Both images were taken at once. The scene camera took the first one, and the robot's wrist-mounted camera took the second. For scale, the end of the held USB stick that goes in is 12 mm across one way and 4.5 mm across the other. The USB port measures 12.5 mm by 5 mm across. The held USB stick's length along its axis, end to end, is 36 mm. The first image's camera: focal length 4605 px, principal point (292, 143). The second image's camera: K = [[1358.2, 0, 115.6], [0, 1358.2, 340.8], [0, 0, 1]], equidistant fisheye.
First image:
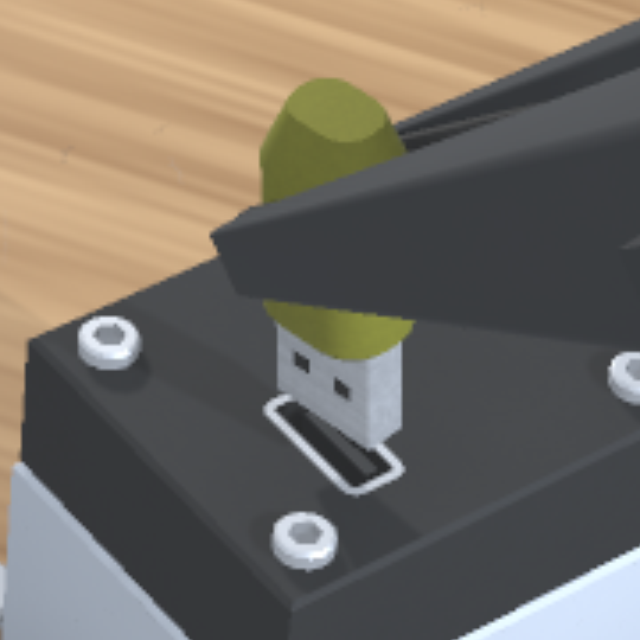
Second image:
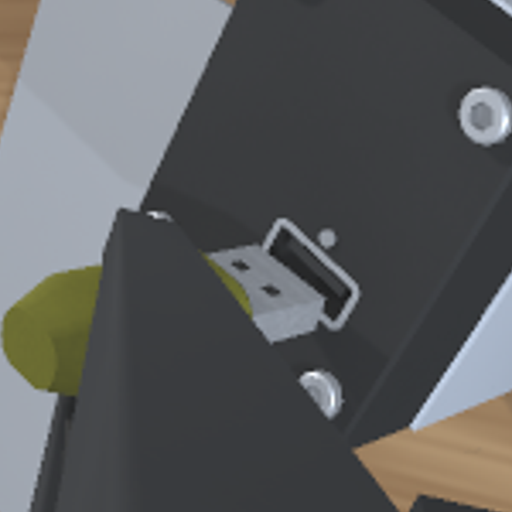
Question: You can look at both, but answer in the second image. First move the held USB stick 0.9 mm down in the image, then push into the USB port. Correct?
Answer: No. That move goes the wrong way. Swing the held USB stick's back end 6 degrees closer to the camera, pivoting on its leading end. Twist it 8 degrees clockwise, as seen from its back end. Move the held USB stick 0.9 mm up in the image. Then push it straight in.
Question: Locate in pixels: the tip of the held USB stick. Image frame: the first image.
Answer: (339, 408)
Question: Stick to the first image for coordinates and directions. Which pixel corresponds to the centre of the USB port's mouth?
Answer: (333, 439)
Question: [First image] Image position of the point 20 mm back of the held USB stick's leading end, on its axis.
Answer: (337, 247)
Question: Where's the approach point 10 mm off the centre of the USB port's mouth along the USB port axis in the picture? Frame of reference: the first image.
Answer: (343, 361)
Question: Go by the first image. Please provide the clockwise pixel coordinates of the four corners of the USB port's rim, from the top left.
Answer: (271, 409), (314, 389), (395, 469), (353, 489)
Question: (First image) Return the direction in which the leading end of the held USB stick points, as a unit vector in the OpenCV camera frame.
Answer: [0.01, 0.76, 0.65]
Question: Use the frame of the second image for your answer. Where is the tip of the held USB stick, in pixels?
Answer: (285, 286)
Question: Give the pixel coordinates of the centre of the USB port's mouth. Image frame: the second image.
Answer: (308, 273)
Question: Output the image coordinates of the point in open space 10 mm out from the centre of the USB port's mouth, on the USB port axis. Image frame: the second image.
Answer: (254, 285)
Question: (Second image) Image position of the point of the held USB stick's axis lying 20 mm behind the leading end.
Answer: (153, 318)
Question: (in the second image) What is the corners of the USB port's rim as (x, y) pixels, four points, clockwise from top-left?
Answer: (282, 223), (354, 291), (334, 324), (264, 256)
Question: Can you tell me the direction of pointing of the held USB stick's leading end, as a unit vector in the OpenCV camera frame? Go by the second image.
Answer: [0.77, -0.19, 0.61]
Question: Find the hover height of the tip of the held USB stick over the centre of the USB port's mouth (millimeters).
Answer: 4.9
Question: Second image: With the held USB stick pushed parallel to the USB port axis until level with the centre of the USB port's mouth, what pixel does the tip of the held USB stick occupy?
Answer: (311, 280)
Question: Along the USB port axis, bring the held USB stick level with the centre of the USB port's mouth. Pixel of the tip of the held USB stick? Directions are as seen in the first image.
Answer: (335, 446)
